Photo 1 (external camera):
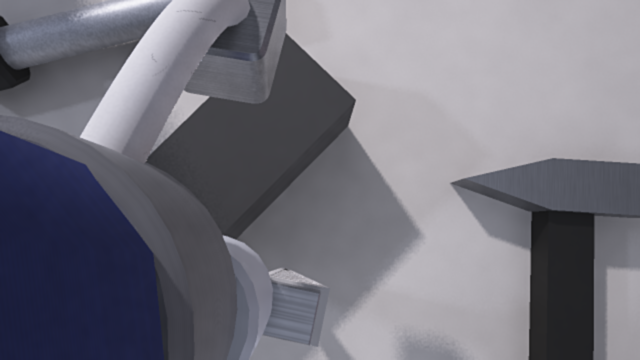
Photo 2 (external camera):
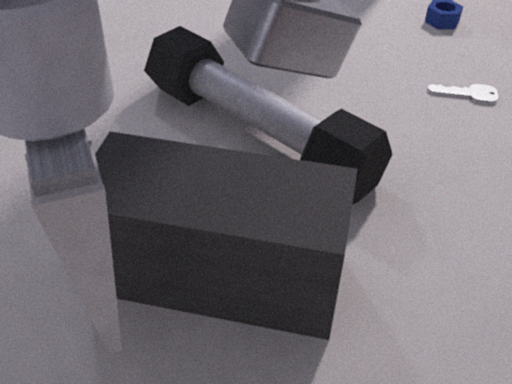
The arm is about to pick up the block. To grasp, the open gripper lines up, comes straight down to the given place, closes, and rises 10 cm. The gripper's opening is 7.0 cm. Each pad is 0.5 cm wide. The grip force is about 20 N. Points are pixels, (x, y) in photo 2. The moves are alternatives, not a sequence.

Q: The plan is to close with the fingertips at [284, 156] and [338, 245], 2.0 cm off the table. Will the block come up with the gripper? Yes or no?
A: No

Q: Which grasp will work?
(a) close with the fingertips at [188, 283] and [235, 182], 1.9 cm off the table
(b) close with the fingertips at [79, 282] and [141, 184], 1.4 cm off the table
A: (b)

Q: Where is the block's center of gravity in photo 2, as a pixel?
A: [217, 233]
